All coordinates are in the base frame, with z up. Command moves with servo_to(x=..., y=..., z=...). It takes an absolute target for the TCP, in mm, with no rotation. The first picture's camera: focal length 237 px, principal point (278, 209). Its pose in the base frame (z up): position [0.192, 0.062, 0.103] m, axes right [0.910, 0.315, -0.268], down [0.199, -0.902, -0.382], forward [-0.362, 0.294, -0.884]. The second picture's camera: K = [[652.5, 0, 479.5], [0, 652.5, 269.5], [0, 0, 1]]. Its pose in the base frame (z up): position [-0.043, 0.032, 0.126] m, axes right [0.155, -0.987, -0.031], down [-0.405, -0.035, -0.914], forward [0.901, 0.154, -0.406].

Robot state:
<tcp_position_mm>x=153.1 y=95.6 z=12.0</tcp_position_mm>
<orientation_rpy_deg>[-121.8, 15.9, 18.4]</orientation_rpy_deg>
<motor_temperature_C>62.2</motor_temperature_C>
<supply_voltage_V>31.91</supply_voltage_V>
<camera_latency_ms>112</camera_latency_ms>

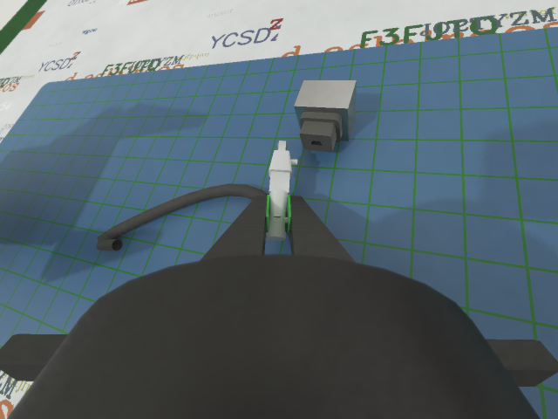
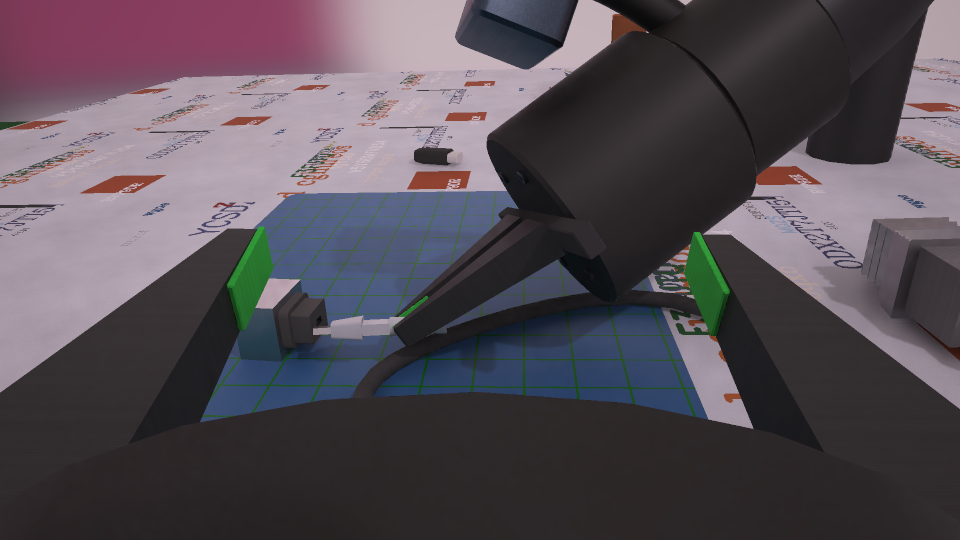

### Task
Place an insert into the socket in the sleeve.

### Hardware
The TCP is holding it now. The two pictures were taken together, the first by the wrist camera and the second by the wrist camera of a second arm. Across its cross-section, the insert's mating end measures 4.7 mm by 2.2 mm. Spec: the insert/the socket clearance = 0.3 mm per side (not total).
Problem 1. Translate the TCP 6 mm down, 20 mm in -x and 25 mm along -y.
servo_to(x=133.1, y=70.6, z=6.0)

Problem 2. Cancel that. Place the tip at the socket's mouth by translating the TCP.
servo_to(x=167.8, y=100.1, z=7.7)
